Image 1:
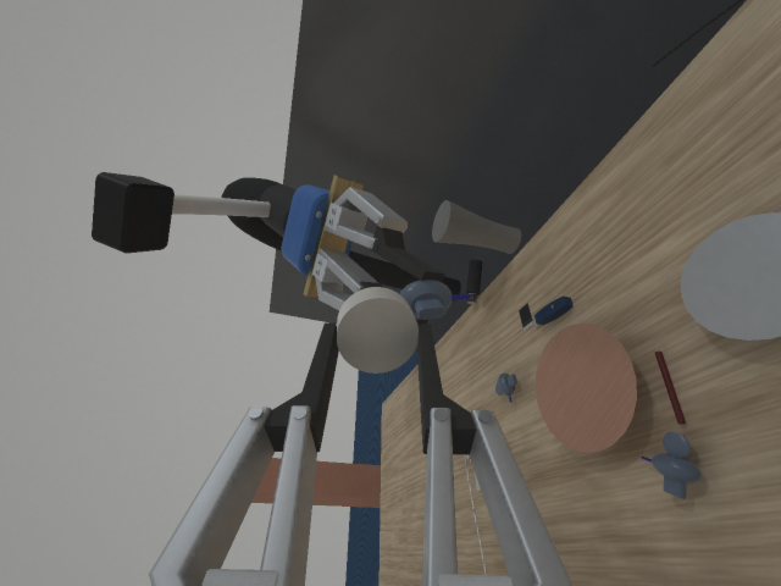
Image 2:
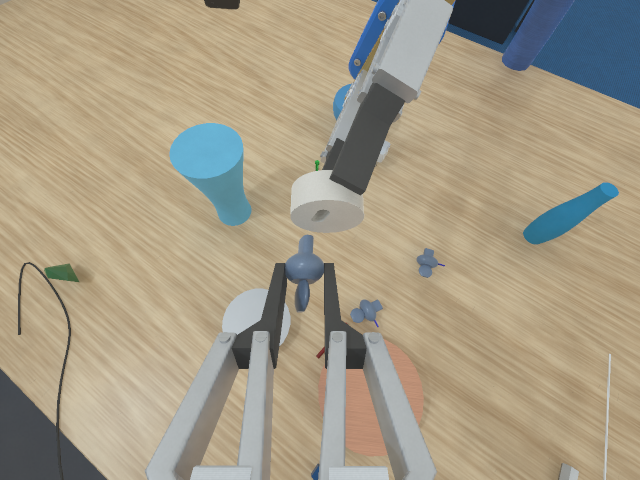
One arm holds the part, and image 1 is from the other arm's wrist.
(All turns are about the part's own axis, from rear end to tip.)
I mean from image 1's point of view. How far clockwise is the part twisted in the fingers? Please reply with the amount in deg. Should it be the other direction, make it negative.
-22
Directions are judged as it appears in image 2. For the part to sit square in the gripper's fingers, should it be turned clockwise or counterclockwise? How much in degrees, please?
counterclockwise, 22°
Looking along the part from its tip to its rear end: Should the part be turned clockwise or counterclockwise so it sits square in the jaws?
clockwise
